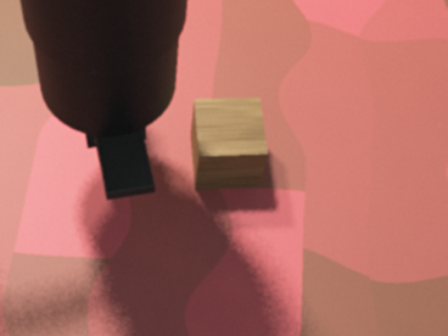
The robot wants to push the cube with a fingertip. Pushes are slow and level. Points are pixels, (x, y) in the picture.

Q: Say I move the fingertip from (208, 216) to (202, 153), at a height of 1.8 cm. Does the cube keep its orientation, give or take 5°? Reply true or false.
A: false
